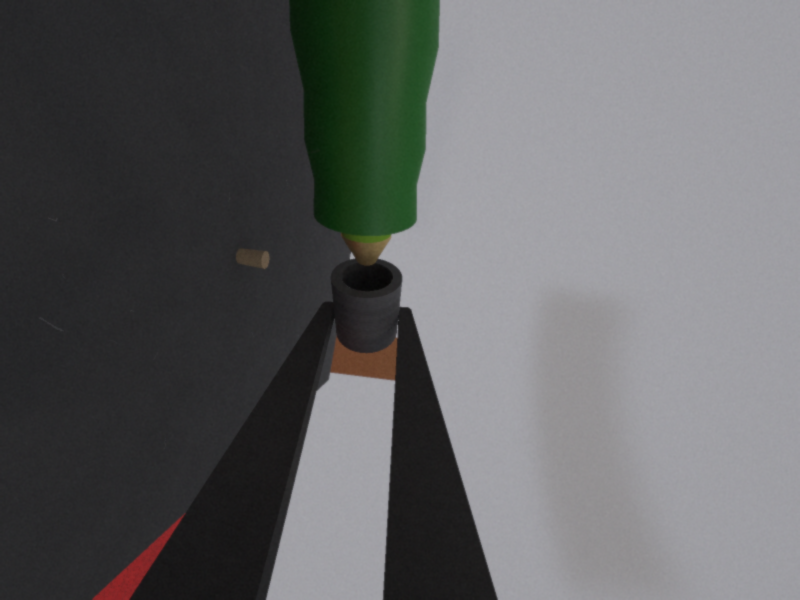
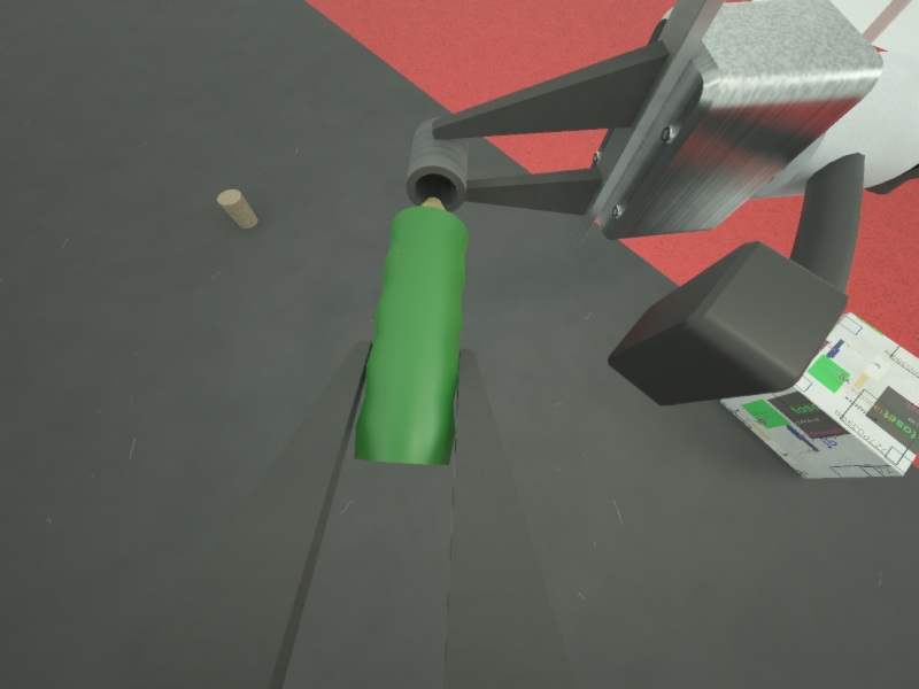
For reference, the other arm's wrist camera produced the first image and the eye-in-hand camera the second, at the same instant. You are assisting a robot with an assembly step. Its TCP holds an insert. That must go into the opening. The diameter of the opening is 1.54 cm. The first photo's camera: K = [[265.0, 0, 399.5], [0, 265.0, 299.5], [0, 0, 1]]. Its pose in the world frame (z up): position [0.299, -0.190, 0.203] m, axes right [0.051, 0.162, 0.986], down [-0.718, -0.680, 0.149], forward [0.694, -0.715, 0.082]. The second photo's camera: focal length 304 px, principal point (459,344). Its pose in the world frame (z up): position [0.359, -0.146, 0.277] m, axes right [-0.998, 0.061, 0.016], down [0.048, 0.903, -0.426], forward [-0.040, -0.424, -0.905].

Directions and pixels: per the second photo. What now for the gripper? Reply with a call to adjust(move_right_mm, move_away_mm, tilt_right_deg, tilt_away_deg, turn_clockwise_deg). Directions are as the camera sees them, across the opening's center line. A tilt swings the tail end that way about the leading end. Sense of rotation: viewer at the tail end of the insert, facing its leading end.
adjust(0.4, -0.3, 0, 0, 0)
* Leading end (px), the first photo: (366,260)
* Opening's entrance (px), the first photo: (367,275)
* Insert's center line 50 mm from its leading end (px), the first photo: (366,20)
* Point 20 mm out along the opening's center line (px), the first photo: (367,212)
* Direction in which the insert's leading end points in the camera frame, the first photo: [-0.08, 0.77, 0.63]
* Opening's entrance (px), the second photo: (435,192)
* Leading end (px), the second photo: (433,203)
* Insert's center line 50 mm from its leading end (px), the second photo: (418,328)
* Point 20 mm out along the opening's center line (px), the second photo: (430,236)
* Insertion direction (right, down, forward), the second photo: [0.06, -0.94, 0.35]
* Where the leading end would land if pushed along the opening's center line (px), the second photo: (434,192)
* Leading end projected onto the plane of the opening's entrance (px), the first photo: (366,274)
